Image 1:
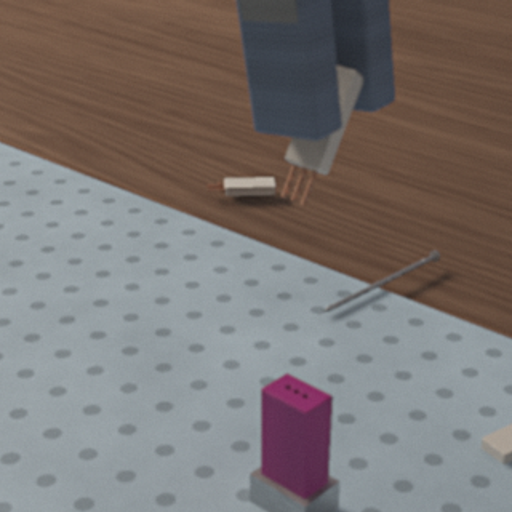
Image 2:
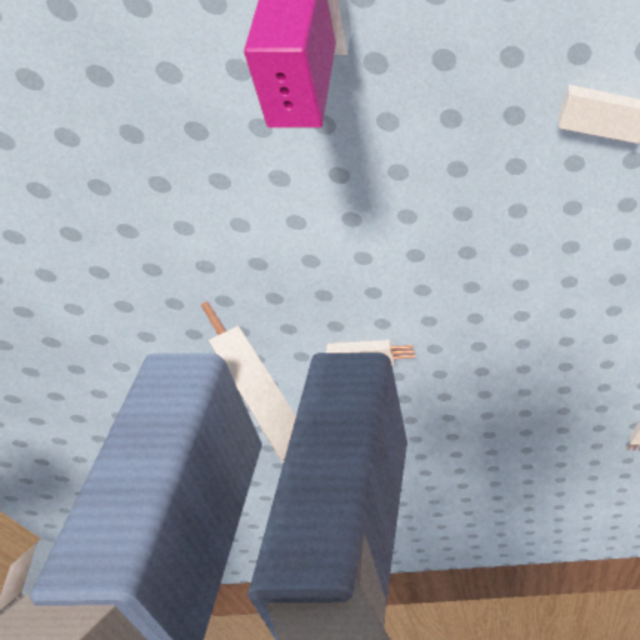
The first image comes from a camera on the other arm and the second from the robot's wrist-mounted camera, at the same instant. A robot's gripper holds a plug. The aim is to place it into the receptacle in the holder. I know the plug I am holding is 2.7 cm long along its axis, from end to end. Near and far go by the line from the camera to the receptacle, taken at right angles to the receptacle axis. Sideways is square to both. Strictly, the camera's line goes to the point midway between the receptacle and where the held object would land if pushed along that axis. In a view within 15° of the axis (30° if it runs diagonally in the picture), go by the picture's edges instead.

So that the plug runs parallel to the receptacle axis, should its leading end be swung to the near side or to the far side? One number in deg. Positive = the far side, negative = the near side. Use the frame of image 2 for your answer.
-16
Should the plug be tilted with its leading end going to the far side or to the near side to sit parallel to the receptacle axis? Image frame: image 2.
near side
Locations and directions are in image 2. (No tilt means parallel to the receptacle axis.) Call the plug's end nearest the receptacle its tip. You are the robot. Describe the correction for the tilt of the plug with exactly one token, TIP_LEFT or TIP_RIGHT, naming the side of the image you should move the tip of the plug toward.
TIP_RIGHT
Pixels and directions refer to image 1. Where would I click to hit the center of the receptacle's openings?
(296, 391)
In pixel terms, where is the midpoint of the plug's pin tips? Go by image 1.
(293, 201)
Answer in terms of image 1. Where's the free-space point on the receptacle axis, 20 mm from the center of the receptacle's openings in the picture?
(298, 315)
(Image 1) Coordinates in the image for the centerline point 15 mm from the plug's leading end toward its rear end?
(320, 127)
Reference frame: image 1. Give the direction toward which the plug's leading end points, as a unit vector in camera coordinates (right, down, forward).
[-0.36, 0.92, 0.17]
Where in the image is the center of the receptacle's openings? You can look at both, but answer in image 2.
(284, 91)
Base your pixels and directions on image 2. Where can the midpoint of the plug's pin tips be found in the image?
(212, 318)
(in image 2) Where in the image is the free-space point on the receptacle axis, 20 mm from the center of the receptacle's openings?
(266, 173)
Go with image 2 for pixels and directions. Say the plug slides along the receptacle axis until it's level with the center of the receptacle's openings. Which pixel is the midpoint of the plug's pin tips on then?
(267, 91)
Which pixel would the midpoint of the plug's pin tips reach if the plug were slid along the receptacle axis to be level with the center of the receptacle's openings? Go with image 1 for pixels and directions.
(289, 396)
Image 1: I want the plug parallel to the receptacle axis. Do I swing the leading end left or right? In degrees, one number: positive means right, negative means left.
+20
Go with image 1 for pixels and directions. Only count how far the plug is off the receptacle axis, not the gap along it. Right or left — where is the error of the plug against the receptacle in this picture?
Left
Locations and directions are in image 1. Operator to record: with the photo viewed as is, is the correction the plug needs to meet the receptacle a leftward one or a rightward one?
Rightward
